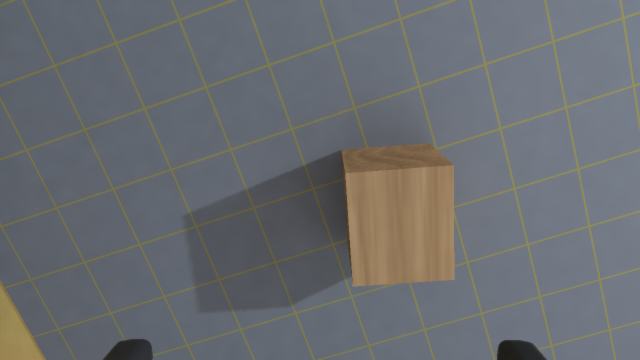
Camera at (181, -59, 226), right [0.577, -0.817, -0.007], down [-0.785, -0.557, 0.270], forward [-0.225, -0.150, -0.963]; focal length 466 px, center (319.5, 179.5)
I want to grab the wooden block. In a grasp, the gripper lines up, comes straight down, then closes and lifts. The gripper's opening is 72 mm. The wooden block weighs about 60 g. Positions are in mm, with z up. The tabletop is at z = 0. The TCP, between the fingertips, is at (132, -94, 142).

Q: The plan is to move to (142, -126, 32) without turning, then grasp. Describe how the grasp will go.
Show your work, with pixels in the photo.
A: Open fingertips: (315, 216) and (479, 216)
Their height above the table: 32 mm
Way in: clear.
The fingers overlap it by 13 mm from their tips.
Width at the pads: 43 mm
Once gripped, the pads press on it about 5° from head-on.
Weight: about 60 g
Center of mass: (393, 210), 1 mm horizontally from the middle of where it's gripped
The pads can hold that.
Answer: It's held firmly, and lifts cleanly.
